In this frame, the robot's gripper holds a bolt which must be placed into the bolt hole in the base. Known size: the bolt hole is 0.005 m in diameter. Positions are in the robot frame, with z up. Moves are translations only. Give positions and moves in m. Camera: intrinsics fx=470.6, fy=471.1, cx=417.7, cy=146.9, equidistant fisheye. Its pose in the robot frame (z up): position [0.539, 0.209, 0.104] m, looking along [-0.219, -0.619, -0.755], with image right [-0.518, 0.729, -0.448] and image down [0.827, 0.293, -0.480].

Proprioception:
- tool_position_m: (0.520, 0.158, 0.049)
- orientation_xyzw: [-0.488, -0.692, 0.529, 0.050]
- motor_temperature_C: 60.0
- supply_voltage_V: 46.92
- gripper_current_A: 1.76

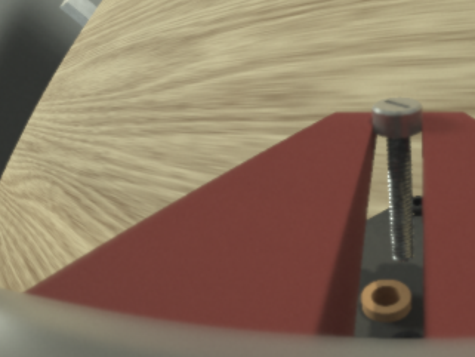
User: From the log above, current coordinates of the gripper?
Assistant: (0.520, 0.158, 0.049)
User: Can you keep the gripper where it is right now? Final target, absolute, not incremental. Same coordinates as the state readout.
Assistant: (0.520, 0.158, 0.049)
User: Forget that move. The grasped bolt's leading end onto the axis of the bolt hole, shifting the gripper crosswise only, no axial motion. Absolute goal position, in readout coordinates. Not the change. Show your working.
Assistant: Now at (0.520, 0.158, 0.049)
Move by (0.006, 0.003, 0.005)
x: 0.520 + 0.006 = 0.526
y: 0.158 + 0.003 = 0.161
z: 0.049 + 0.005 = 0.054
So: (0.526, 0.161, 0.054)
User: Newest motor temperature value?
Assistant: 60.0 C
